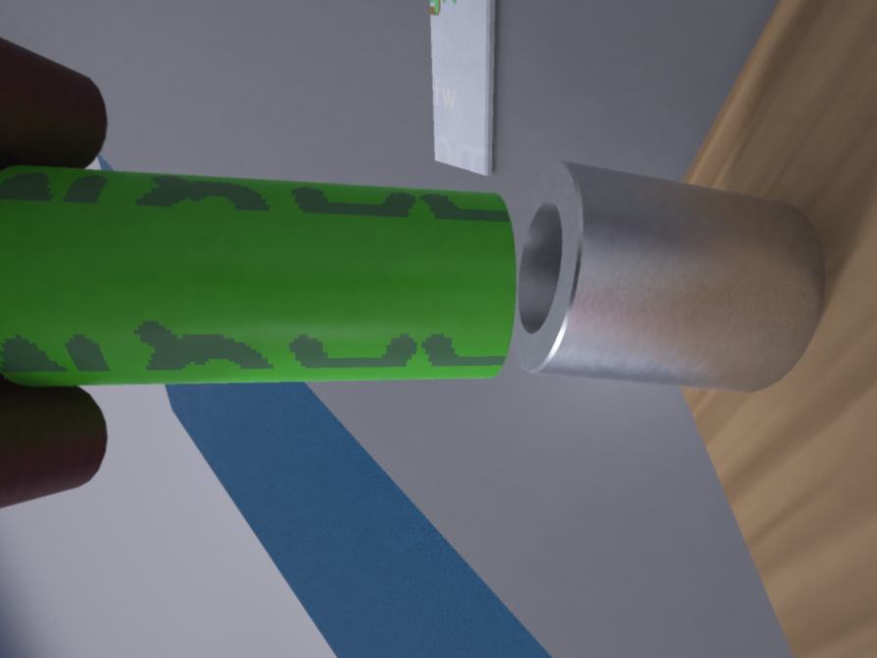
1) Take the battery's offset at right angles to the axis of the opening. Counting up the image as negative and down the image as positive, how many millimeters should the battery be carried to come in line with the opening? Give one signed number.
-2.8 mm
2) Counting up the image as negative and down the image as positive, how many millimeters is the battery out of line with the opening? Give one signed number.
+2.8 mm
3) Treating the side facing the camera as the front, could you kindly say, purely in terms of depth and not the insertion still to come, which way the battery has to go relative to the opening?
Toward the back
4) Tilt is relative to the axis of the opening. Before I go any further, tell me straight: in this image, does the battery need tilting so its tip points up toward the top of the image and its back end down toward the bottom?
No
